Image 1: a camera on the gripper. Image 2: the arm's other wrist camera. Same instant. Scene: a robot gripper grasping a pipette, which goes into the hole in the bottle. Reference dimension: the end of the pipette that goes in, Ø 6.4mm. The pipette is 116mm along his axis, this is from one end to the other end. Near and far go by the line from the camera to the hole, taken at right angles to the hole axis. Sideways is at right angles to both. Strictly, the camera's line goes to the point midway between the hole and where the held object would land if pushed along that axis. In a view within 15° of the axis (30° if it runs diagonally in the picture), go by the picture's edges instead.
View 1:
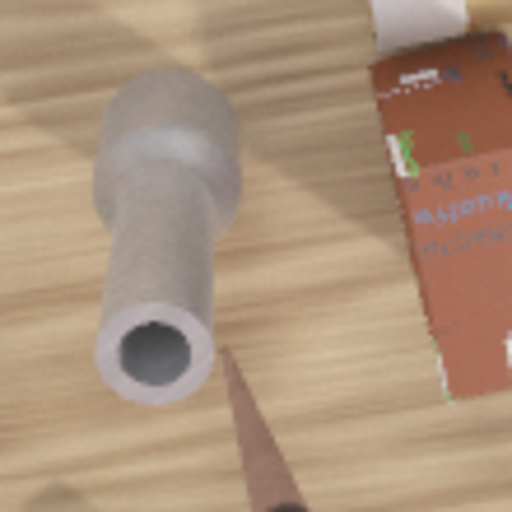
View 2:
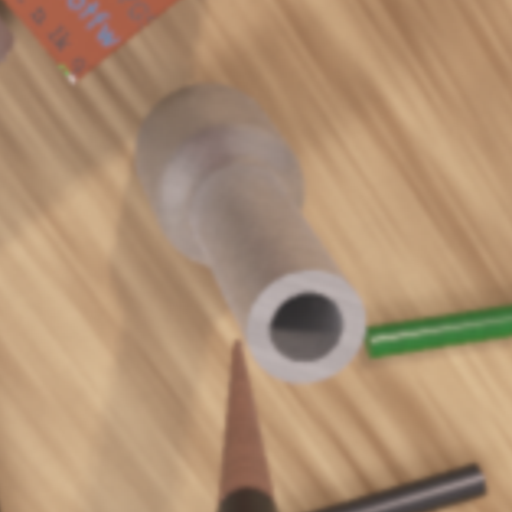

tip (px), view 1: (224, 349)

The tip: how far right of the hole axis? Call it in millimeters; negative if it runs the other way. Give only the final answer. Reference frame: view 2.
-10

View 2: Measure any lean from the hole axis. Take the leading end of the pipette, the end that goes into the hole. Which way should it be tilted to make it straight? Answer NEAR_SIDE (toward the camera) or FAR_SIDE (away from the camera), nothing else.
NEAR_SIDE
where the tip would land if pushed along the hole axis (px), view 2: (216, 298)
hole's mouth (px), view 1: (154, 354)
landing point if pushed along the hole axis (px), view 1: (223, 294)
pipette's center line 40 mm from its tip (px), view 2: (244, 471)
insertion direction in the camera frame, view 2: [-0.14, -0.30, 0.94]

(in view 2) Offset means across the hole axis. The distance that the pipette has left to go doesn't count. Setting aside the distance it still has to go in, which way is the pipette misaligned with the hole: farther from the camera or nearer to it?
Nearer

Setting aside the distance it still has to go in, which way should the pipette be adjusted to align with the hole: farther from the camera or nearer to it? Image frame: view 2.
Farther
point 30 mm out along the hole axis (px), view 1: (146, 468)
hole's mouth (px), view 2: (306, 327)
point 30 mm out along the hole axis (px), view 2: (360, 420)
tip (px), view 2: (237, 343)
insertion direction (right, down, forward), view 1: [-0.06, -0.42, 0.91]

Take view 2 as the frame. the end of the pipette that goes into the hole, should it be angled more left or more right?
left
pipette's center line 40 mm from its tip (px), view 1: (269, 484)

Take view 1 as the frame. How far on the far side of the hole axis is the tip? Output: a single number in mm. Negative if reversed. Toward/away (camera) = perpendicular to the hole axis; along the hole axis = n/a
-10

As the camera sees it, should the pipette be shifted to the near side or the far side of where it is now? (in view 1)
the far side

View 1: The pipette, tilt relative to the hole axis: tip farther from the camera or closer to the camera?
farther

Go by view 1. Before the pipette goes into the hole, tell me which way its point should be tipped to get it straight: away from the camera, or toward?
Toward
